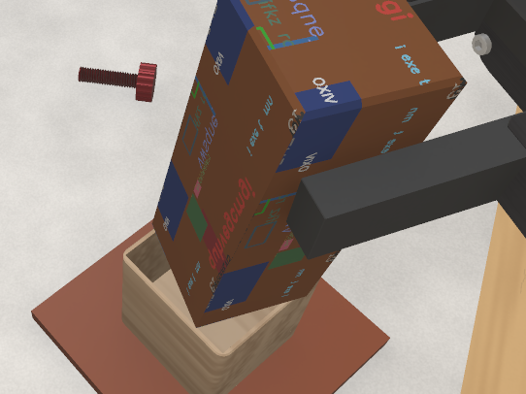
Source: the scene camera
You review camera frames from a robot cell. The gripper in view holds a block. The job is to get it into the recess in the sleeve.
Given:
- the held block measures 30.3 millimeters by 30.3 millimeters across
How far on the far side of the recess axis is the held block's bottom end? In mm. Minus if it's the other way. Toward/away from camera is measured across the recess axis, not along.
-2.0
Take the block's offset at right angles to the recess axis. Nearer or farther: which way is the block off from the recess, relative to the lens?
Nearer
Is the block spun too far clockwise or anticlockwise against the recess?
clockwise
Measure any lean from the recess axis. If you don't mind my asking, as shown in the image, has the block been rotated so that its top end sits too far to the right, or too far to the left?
Its top end sits 6° too far to the right.
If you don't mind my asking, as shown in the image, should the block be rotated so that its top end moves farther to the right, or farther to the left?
Its top end should move 6° farther to the left.
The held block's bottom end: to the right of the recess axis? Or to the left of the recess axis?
Right
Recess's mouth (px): (222, 261)
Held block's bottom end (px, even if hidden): (226, 261)
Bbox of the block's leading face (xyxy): [156, 203, 300, 325]
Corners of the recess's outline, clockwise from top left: (125, 255), (221, 181), (321, 268), (222, 353)
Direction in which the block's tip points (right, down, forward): [-0.06, 0.54, 0.84]
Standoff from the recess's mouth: 4.6 mm
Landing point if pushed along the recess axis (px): (224, 269)
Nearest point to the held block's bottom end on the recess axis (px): (224, 253)
